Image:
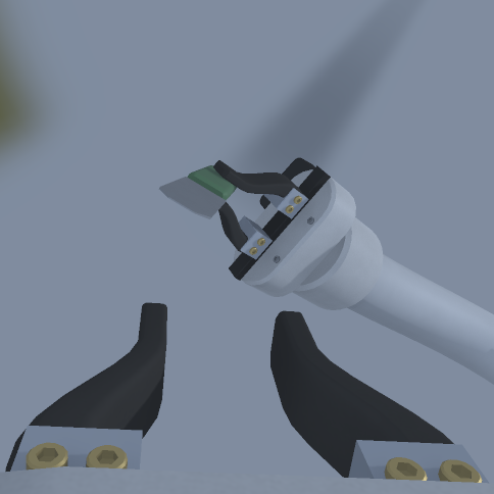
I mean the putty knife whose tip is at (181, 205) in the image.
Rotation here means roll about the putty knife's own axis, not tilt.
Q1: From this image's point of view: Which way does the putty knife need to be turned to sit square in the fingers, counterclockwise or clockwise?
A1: Clockwise

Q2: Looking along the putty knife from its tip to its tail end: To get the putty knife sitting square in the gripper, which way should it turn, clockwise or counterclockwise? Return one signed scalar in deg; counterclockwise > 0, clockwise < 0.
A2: -9
